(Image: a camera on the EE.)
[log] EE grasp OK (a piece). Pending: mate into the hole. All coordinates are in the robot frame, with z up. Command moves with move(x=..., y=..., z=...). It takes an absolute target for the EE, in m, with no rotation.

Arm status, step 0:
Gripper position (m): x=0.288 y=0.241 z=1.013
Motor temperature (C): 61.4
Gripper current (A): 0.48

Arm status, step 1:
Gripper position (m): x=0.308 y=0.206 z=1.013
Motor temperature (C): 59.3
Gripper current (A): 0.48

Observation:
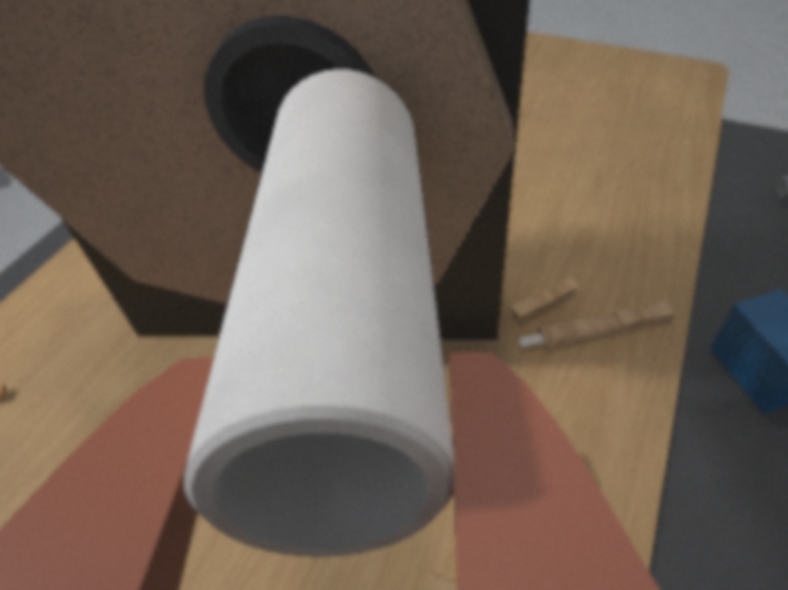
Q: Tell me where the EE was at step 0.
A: x=0.288 y=0.241 z=1.013

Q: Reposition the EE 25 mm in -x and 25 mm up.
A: move(x=0.283, y=0.206, z=1.038)
